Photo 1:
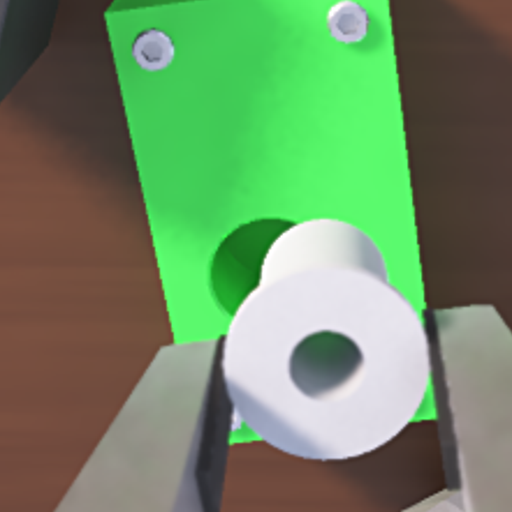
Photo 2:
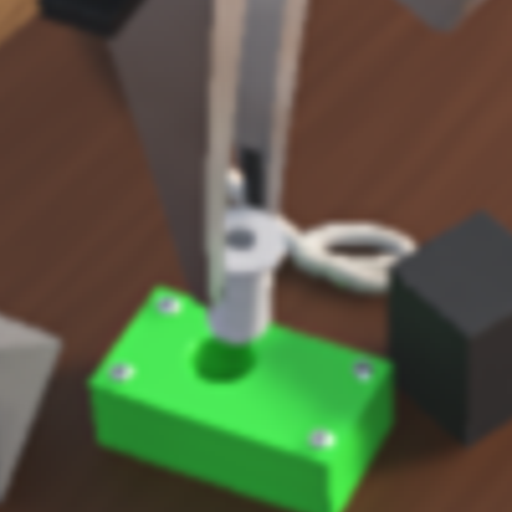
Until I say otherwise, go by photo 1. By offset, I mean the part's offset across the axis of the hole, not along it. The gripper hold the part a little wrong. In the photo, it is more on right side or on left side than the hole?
Right side

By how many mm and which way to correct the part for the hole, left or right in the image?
6.9 mm left

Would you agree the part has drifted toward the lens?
Yes

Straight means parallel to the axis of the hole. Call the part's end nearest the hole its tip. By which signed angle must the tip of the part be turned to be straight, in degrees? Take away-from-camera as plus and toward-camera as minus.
-6°

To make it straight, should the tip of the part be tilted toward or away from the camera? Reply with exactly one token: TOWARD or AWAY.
TOWARD
